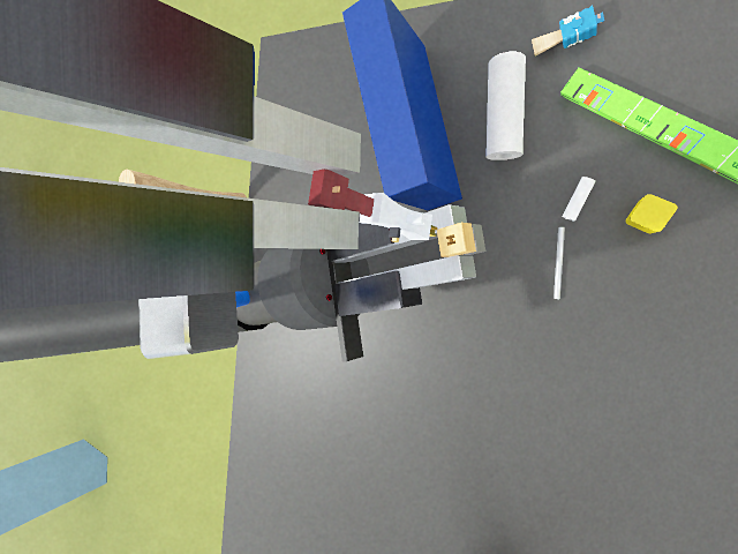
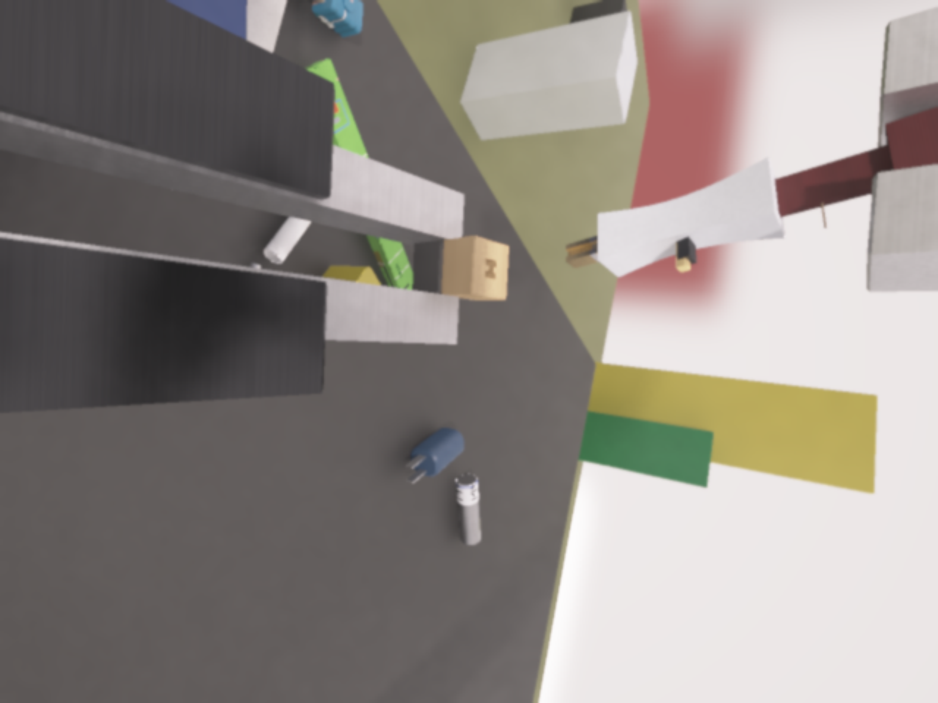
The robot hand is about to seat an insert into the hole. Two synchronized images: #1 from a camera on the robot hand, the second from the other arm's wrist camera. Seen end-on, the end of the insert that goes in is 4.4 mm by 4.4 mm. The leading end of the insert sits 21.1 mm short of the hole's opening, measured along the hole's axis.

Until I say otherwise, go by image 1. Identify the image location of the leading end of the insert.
(433, 232)

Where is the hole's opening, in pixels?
(450, 240)

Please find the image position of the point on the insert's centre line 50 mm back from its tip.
(356, 202)

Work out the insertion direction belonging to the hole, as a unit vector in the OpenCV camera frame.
[0.67, -0.04, 0.74]

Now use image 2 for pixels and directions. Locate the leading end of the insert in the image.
(569, 256)

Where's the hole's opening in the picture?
(491, 269)

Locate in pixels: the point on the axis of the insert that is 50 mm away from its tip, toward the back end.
(829, 183)

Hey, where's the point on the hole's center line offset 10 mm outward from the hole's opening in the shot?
(523, 266)

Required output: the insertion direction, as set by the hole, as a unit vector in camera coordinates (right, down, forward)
[-0.76, -0.06, 0.65]

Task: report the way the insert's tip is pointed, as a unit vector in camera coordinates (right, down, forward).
[-0.75, 0.12, 0.65]

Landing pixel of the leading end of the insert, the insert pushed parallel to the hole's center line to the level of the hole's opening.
(499, 262)

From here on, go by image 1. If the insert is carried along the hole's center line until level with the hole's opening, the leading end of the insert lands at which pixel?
(455, 234)

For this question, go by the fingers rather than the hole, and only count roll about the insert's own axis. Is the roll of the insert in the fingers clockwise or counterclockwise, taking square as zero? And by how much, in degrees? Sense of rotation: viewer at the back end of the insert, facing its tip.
Can't tell exactly from this view: probably between 25.0° clockwise and 4.0° counterclockwise. A closer look or another angle would help.

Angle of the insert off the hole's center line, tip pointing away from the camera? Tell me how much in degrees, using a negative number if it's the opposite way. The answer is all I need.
-3.2

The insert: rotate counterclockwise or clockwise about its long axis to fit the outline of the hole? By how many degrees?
Hard to tell from this view: probably between 9.0° clockwise and 20.0° counterclockwise. A closer look or another angle would help.

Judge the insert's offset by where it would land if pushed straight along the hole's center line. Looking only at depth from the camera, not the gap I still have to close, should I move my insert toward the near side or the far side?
Toward the far side.

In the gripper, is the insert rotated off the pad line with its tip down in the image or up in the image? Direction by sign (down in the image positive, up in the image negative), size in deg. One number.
10.0

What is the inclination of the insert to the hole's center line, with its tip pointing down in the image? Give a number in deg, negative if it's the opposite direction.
9.9
